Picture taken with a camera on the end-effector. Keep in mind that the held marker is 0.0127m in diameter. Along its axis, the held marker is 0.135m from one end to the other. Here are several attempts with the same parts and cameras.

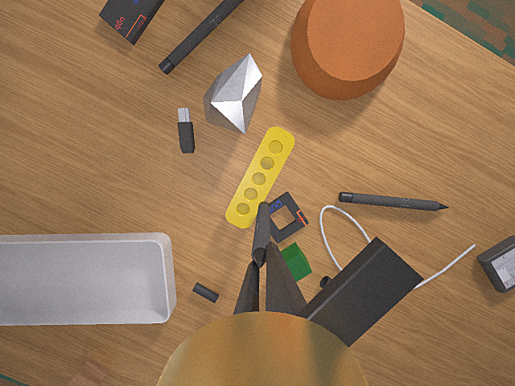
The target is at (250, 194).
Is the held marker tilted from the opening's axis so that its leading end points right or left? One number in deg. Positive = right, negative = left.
1

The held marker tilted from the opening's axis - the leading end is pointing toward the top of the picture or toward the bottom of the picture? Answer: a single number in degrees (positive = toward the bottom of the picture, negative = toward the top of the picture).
-2

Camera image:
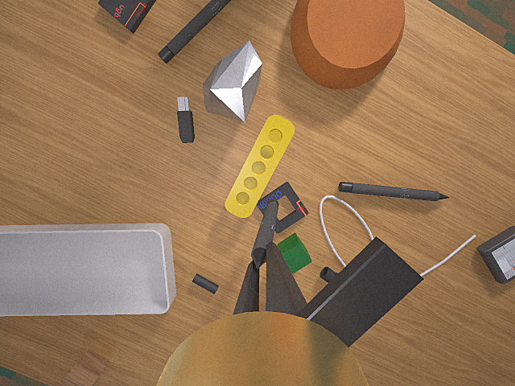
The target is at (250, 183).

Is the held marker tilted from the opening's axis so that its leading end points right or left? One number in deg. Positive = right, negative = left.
6

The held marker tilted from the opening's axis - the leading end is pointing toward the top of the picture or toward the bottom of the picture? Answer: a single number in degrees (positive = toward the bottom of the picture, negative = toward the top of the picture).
-3

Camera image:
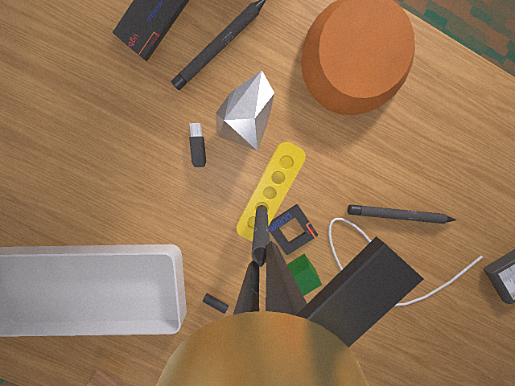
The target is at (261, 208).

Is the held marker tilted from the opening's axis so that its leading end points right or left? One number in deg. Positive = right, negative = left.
0

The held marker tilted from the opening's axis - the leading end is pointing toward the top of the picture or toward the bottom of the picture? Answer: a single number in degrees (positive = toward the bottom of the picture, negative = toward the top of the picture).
0

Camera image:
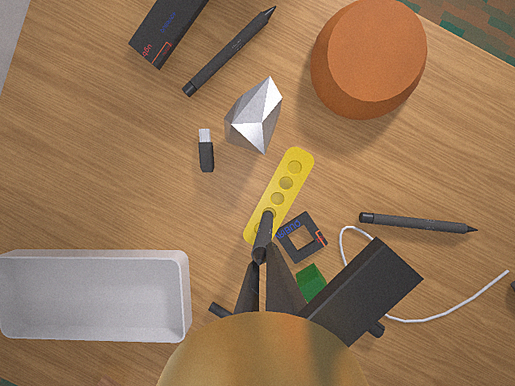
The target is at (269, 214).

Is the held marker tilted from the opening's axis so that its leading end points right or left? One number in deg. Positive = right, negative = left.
0

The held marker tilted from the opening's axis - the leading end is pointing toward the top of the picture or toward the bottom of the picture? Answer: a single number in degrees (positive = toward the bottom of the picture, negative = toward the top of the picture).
0

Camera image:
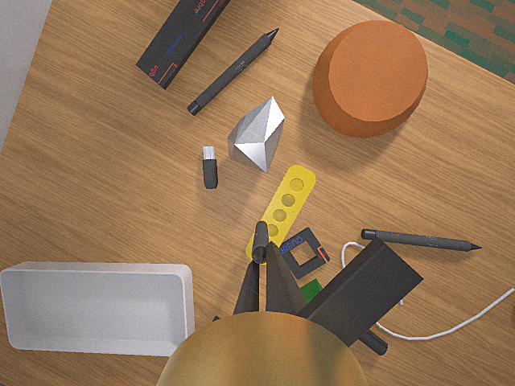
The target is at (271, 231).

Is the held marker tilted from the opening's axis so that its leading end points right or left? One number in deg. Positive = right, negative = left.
-5

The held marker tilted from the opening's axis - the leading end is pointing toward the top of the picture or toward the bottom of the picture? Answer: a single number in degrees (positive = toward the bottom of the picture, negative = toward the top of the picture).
5

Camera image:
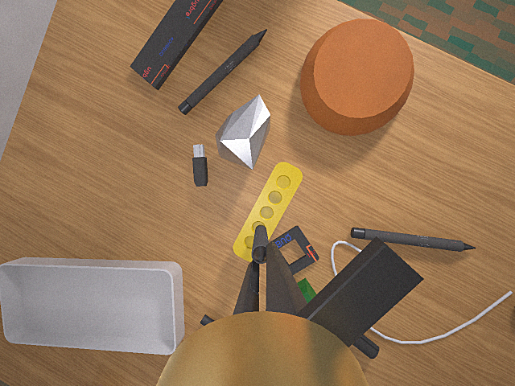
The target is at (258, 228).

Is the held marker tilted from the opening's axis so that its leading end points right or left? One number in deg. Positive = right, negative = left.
-7

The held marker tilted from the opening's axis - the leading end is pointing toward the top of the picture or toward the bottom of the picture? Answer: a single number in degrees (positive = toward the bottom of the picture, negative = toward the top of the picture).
5
